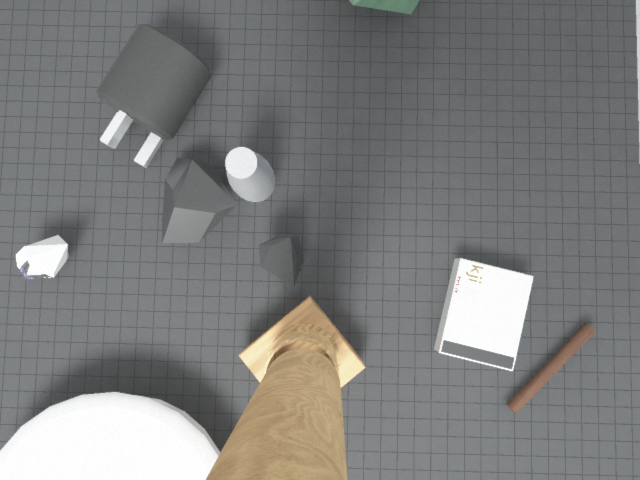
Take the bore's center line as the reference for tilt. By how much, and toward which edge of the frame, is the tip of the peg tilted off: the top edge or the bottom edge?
2° toward the top edge
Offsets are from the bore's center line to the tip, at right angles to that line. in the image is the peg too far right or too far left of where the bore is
too far right
